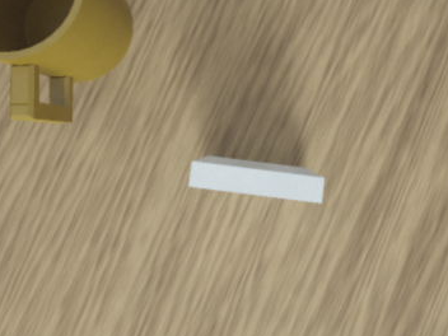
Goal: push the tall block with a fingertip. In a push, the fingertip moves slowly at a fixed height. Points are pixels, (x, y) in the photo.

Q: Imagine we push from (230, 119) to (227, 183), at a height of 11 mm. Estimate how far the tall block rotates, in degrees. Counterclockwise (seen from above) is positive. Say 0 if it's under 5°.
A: 26

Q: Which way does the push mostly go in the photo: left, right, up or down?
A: down
